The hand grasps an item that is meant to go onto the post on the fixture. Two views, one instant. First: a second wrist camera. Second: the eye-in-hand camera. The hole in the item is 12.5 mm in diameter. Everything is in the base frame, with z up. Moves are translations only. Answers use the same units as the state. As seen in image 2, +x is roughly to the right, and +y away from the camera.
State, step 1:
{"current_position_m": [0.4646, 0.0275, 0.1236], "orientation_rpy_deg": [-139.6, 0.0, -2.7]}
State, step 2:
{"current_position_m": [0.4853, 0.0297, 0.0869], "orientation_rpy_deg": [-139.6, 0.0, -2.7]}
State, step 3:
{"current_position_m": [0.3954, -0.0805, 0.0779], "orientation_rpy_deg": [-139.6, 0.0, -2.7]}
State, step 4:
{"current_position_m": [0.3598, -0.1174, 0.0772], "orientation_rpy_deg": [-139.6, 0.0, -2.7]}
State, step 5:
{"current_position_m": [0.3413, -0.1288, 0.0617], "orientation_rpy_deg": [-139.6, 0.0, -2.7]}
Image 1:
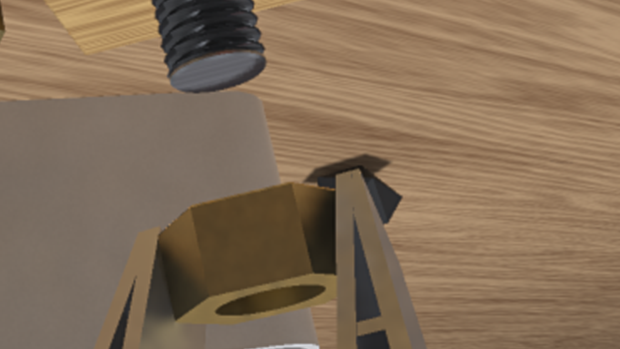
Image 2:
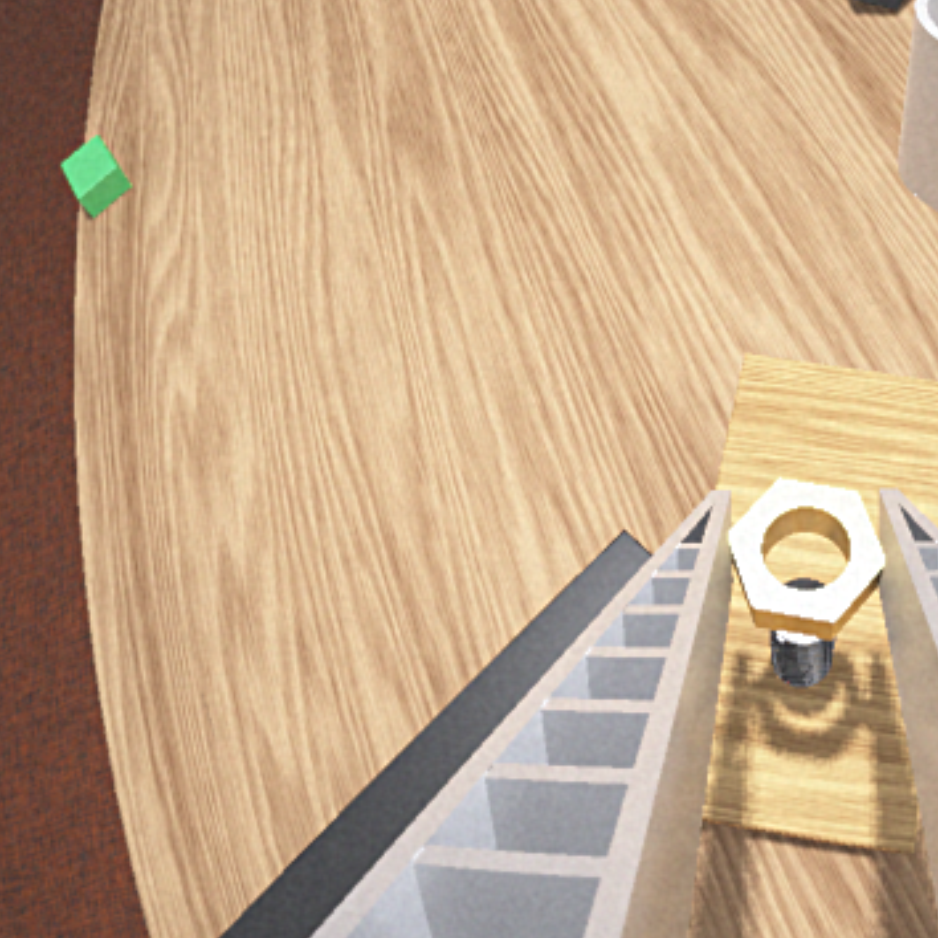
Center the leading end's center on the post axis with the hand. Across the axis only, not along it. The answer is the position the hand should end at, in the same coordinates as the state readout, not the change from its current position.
[0.3411, -0.1296, 0.0617]

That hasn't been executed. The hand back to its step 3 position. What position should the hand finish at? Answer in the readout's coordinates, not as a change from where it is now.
[0.3954, -0.0805, 0.0779]

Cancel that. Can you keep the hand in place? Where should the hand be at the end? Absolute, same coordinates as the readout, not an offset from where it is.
[0.3413, -0.1288, 0.0617]
